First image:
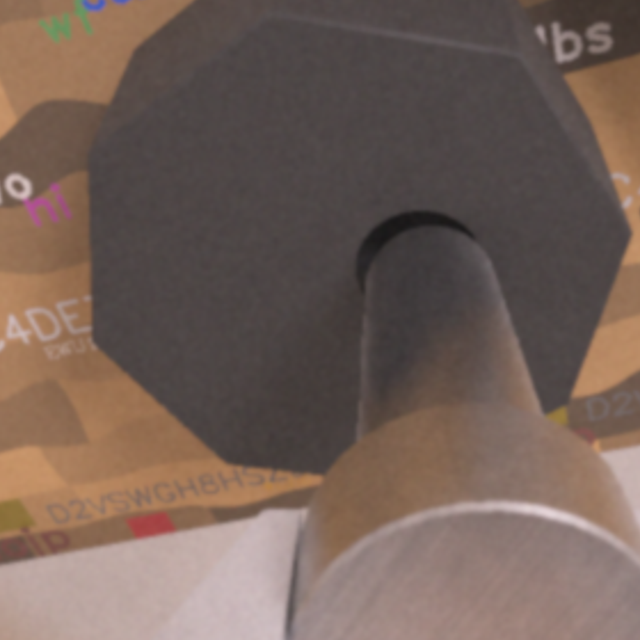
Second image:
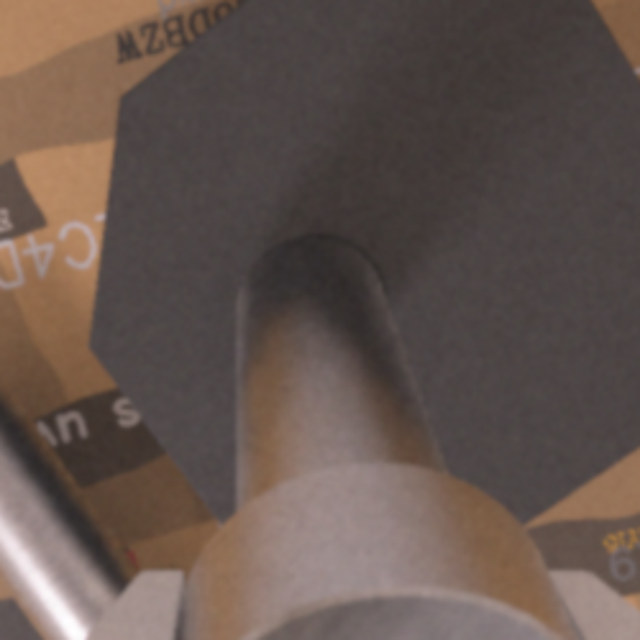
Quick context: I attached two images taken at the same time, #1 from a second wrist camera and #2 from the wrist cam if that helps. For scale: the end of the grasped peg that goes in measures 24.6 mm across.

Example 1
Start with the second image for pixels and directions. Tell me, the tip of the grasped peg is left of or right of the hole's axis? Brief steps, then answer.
Tip at [310, 308], hole at [319, 306]
Gap along the axis ≈ 8.1 mm
Pushed straight in, it lands at [308, 306]
Its miss has a component of 10.9 px left
Scale that way ≈ 5.75 px/mm
Offset = 10.9 / 5.75 = 1.9 mm
=> Left
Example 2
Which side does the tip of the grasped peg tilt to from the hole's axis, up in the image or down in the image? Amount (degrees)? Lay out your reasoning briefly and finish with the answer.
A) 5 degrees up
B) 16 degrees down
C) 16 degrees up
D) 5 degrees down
Tip at [310, 308]
50 mm back along its center line: [332, 435]
If it were straight, that would be at [328, 330]
The difference has a component of 106.4 px down in the image
At about 7.88 px/mm, that's 106.4 / 7.88 = 13.5 mm
Its tail end leans asin(13.5 / 50) = 16° that way, so its tip points up in the image
=> C
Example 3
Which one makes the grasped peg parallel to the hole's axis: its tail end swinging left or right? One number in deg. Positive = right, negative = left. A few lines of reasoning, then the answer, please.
Tip at [310, 308]
50 mm back along its center line: [332, 435]
If it were straight, that would be at [328, 330]
The difference has a component of 6.0 px right
At about 7.88 px/mm, that's 6.0 / 7.88 = 0.8 mm
Its tail end leans asin(0.8 / 50) = 1° that way, so its tip points left
=> -1
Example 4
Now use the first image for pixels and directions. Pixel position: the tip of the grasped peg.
[430, 291]
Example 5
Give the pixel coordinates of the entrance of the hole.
[418, 267]
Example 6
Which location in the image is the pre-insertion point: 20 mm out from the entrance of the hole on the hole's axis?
[423, 327]
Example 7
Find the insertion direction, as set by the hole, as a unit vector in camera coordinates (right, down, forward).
[0.00, -0.67, 0.74]
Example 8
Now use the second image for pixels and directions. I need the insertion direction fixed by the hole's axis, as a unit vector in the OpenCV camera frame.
[0.00, -0.23, 0.97]
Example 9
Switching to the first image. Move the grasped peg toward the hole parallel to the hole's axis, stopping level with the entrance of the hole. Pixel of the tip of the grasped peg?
[428, 268]
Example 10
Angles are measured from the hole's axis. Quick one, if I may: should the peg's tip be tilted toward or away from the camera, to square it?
Toward
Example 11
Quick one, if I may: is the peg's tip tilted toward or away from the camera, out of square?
Away
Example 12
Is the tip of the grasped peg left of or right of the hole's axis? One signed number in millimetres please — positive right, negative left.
1.9
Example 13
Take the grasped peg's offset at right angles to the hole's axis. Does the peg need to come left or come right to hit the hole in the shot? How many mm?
Left, 1.9 mm
